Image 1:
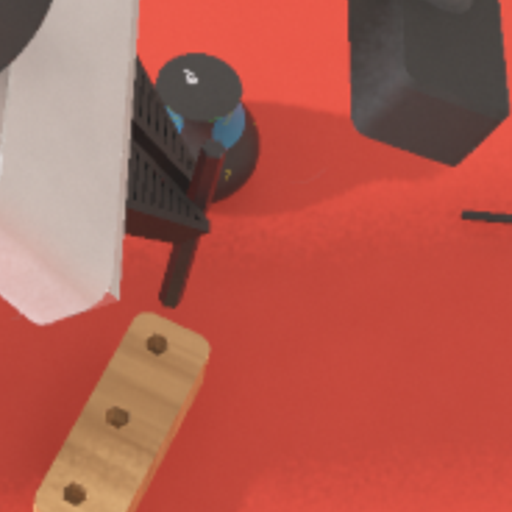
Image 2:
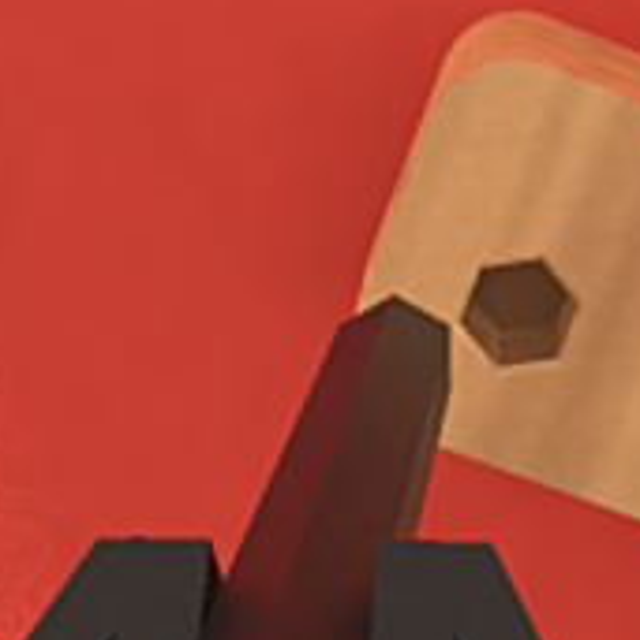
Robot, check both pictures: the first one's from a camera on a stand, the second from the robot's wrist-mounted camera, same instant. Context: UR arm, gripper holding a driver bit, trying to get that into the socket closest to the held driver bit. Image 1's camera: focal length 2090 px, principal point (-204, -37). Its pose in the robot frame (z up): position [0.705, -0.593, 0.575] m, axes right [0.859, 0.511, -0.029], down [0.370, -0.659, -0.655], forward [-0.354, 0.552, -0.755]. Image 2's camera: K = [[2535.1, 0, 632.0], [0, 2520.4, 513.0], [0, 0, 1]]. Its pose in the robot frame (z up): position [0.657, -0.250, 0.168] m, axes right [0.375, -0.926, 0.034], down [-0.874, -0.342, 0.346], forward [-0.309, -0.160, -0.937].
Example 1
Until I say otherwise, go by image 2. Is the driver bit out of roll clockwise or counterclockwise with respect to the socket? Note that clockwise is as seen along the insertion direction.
Counterclockwise
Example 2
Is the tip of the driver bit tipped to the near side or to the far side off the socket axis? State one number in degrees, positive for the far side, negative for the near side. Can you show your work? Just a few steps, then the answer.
If it were straight, the driver bit would be seen about 17° from end-on
It's seen about 14° from end-on
Its rear end leans 17 - 14 = 3° to the near side, so its tip points to the far side
Answer: 3
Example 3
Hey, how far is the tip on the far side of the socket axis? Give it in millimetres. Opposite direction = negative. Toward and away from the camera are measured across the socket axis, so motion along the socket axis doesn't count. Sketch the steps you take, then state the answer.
Image 2: tip at (396, 354), socket at (519, 315)
Image 1: tip at (169, 300), socket at (157, 343)
Let g be the gap along the axis, d the offset away from image 2's camera, and s the offset to the right in image 2
s ≈ -6.8 mm
In image 2 it looks 2.4 mm out along the axis: 0.27 g + 0.96 d + 0.08 s = 2.4
In image 1 it looks 13.4 mm out along the axis: 0.52 g - 0.85 s = 13.4
Solving: g = 14.7 mm, d = -1.1 mm
Answer: -1.1
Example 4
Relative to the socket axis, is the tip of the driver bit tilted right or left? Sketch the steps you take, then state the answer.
Tip at (396, 354)
30 mm back along its center line: (342, 513)
If it were straight, that would be at (360, 547)
The difference has a component of 21.1 px left
At about 22.71 px/mm, that's 21.1 / 22.71 = 0.9 mm
Its rear end leans asin(0.9 / 30) = 2° that way, so its tip points right
Answer: Right
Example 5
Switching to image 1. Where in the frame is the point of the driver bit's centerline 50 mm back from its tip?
(197, 203)
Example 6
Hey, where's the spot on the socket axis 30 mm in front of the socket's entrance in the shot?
(167, 290)
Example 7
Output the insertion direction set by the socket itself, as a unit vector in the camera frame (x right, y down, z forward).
[0.03, 0.65, 0.76]
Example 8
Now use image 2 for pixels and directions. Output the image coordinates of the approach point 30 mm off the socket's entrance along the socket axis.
(514, 477)
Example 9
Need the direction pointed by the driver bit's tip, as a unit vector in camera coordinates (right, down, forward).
[-0.01, -0.30, 0.96]
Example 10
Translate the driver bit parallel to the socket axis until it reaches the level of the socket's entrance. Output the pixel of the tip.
(409, 285)
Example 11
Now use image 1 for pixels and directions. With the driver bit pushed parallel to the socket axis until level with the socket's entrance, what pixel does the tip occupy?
(164, 325)
